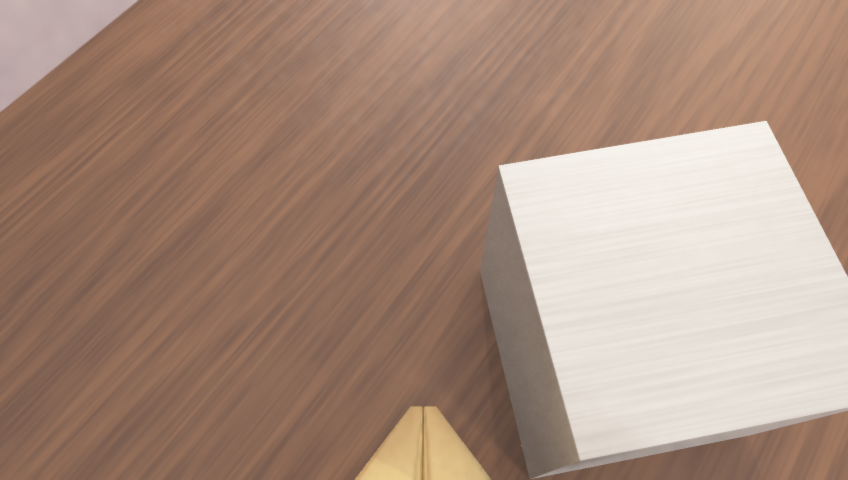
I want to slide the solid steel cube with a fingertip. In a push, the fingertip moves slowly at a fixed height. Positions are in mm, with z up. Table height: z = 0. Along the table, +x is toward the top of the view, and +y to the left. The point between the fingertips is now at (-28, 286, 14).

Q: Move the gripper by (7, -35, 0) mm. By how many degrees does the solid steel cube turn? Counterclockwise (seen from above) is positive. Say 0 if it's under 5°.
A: 21
